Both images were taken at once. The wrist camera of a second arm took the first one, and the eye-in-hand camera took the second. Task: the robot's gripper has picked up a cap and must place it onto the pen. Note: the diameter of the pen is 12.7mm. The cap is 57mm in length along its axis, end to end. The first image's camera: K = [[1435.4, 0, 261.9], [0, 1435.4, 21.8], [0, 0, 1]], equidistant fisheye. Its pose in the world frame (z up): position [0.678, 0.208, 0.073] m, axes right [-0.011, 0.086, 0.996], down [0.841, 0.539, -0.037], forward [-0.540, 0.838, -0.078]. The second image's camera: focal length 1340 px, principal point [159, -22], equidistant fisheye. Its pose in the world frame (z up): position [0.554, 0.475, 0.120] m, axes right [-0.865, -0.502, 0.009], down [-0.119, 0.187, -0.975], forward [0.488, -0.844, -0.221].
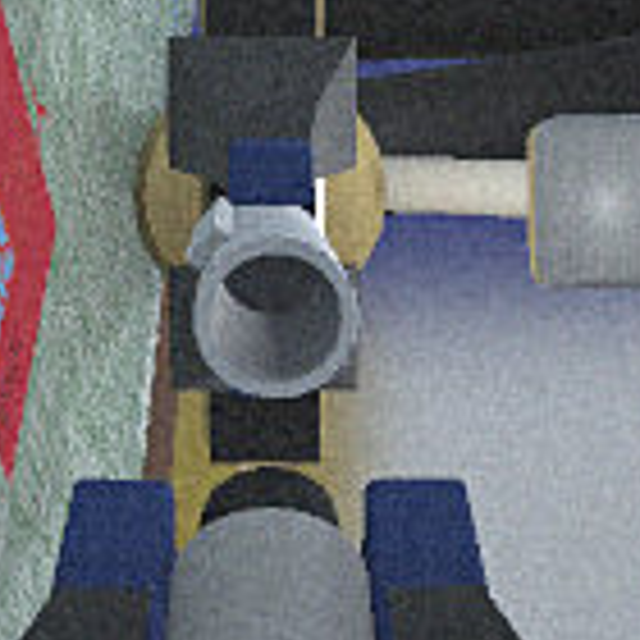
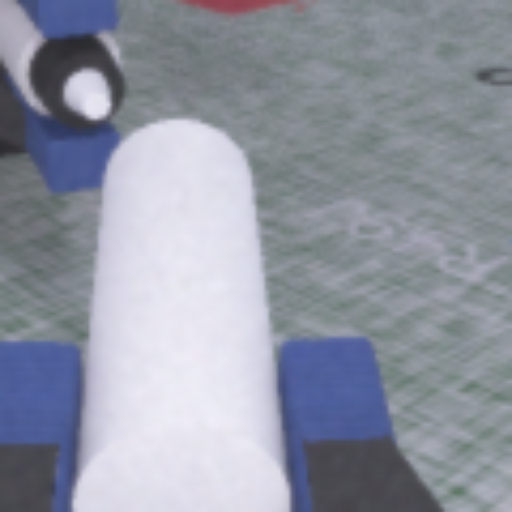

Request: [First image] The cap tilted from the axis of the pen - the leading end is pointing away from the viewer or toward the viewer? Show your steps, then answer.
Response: Leading end at [276, 318]
50 mm back along its center line: [268, 263]
If it were straight, that would be at [273, 151]
The difference has a component of 105.0 px away from the viewer
At about 6.68 px/mm, that's 105.0 / 6.68 = 15.7 mm
Its tail end leans asin(15.7 / 50) = 18° that way, so its leading end points toward the viewer
Final answer: Toward
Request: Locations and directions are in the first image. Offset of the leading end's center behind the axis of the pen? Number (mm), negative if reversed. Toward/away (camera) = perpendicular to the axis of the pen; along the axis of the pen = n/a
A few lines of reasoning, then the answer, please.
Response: The first image: leading end at [276, 318], pen at [269, 486]
The second image: leading end at [177, 186], pen at [96, 105]
Let g be the gap along the axis, d the offset away from the first image's camera, and s the offset to the right in the first image
s ≈ 0.8 mm
In the first image it looks 17.6 mm out along the axis: 0.56 g - 0.83 d = 17.6
In the second image it looks 2.0 mm across the axis (right is positive): -0.85 d + 0.52 s = 2.0
Solving: g = 28.7 mm, d = -1.9 mm
Final answer: -1.9
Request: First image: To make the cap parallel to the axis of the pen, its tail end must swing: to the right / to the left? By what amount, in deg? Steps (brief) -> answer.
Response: Leading end at [276, 318]
50 mm back along its center line: [268, 263]
If it were straight, that would be at [273, 151]
The difference has a component of 6.5 px to the left
At about 7.27 px/mm, that's 6.5 / 7.27 = 0.9 mm
Its tail end leans asin(0.9 / 50) = 1° that way, so its leading end points to the right
Final answer: 1° right
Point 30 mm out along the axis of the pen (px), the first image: [268, 328]
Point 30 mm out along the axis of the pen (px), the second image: [165, 199]
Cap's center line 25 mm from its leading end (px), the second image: [179, 298]
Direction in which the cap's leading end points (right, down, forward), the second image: [0.01, -0.31, 0.95]
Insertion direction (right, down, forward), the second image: [-0.31, -0.27, 0.91]
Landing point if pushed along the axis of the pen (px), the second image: [109, 98]
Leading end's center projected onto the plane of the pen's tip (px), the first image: [278, 468]
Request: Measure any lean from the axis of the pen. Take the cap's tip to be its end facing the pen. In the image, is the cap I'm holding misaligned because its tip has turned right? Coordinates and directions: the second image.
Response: Yes
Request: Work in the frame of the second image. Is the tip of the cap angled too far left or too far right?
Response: Too far right
